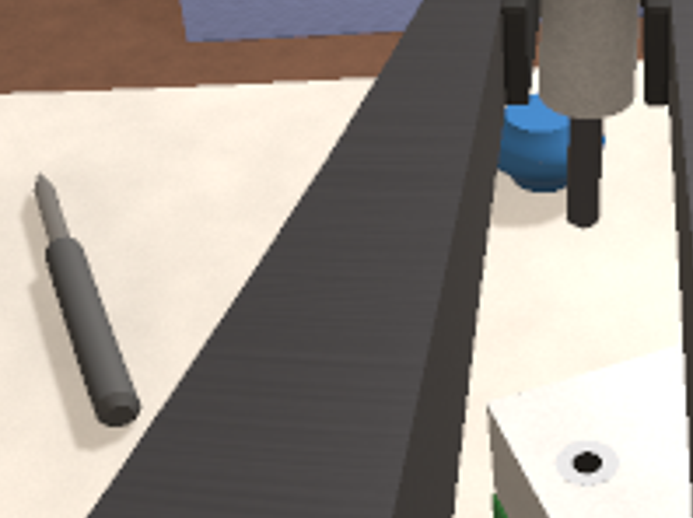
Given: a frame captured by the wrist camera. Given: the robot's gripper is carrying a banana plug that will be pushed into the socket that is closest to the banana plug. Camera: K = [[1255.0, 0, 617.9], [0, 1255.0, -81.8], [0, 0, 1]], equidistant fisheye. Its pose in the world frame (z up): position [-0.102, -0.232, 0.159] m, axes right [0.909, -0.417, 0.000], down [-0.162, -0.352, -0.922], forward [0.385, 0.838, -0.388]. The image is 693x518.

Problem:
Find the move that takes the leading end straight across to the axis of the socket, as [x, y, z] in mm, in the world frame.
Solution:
[-0.2, -0.4, 0.0]
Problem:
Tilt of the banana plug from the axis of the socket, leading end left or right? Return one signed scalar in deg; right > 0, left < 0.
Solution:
-2
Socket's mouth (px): (587, 463)
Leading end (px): (582, 221)
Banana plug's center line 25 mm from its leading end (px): (588, 39)
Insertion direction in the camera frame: [0.00, 0.92, 0.39]
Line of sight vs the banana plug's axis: 53°
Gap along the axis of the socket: 42.5 mm
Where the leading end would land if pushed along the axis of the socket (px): (587, 460)
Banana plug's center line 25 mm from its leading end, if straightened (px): (579, 38)
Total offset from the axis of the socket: 0.5 mm
